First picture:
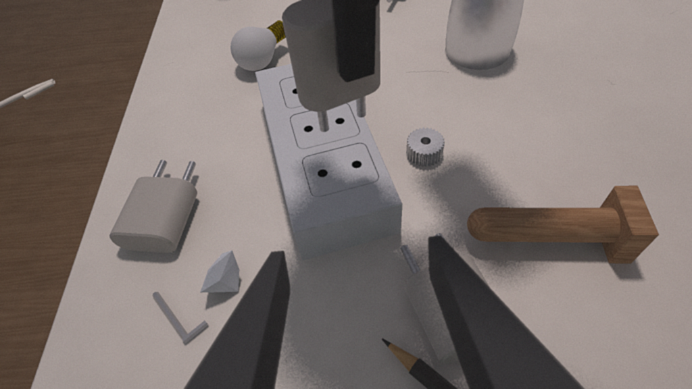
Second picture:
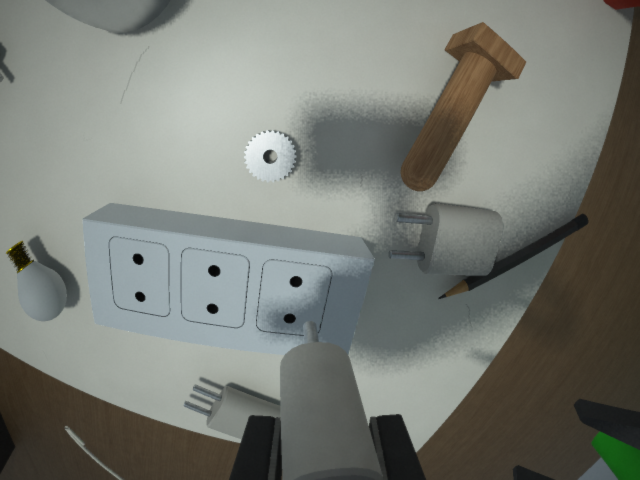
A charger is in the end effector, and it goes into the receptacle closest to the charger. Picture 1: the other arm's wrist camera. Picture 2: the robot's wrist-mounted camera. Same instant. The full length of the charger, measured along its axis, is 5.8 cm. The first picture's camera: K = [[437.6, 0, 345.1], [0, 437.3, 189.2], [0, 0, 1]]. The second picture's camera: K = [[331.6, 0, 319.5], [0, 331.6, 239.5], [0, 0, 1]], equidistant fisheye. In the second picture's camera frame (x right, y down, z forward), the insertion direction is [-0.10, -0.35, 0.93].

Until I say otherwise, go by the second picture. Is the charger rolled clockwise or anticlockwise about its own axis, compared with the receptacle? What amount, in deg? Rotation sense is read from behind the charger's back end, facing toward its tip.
10° anticlockwise
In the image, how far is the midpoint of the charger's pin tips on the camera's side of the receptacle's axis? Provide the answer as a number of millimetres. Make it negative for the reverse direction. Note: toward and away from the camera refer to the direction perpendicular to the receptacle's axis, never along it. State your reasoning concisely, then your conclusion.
The second picture: tip at [309, 348], receptacle at [292, 300]
The first picture: tip at [343, 122], receptacle at [339, 168]
Let g be the gap along the axis, d the offset away from the second picture's camera, and s the offset to the right in the second picture
s ≈ 4.8 mm
In the second picture it looks 16.5 mm out along the axis: 0.51 g + 0.86 d - 0.03 s = 16.5
In the first picture it looks 21.2 mm out along the axis: 0.64 g - 0.29 d - 0.71 s = 21.2
Solving: g = 37.2 mm, d = -2.7 mm
Answer: 2.7
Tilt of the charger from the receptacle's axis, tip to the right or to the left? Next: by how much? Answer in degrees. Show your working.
Tip at [309, 348]
30 mm back along its center line: [319, 416]
If it were straight, that would be at [319, 416]
The difference has a component of 0.0 px to the right
At about 3.77 px/mm, that's 0.0 / 3.77 = 0.0 mm
Its back end leans asin(0.0 / 30) = 0° that way
Answer: 0°
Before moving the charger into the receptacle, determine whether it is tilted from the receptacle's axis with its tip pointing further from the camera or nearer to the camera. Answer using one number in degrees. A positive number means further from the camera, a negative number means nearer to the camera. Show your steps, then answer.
If it were straight, the charger would be seen about 39° from end-on
It's seen about 39° from end-on
Its back end leans 39 - 39 = 0°
Answer: 0
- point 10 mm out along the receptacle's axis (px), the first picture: [338, 156]
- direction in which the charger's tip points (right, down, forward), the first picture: [0.07, 0.60, 0.80]
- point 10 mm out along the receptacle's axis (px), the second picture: [293, 313]
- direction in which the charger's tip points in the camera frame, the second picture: [-0.10, -0.35, 0.93]
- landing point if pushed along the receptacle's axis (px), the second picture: [303, 294]
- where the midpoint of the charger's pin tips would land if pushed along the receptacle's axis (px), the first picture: [348, 172]
